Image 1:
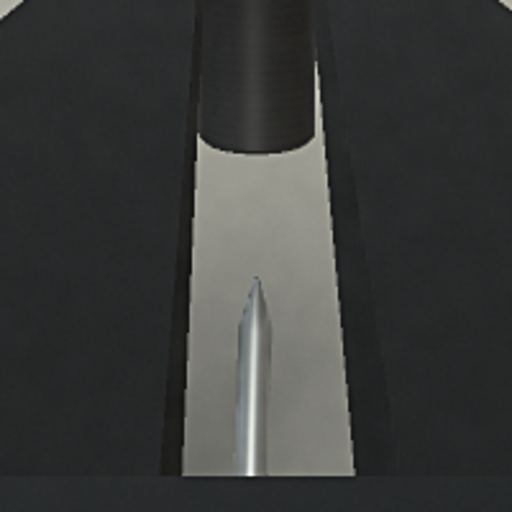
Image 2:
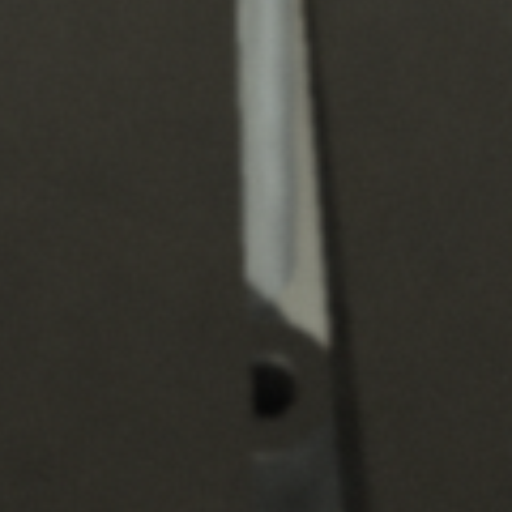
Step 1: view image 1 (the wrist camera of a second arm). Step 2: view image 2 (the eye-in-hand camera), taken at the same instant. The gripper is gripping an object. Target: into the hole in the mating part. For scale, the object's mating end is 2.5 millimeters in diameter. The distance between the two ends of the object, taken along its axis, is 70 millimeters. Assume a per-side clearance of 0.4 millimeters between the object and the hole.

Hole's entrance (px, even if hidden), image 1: [256, 139]
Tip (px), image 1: [256, 277]
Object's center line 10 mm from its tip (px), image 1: [253, 409]
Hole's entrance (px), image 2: [266, 386]
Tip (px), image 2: [270, 296]
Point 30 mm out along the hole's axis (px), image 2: [261, 126]
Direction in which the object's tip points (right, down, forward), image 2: [0.03, 0.47, 0.88]
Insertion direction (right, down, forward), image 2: [0.03, 0.50, 0.86]
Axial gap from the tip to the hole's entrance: 10.5 mm
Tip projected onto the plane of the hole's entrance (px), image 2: [272, 378]
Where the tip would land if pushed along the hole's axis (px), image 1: [257, 136]

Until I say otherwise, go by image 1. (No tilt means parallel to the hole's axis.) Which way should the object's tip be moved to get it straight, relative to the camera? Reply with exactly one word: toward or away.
toward

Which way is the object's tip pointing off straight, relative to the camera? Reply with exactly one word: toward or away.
away

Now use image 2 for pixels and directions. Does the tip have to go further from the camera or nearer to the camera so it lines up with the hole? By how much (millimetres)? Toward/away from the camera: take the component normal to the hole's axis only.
0.5 mm nearer
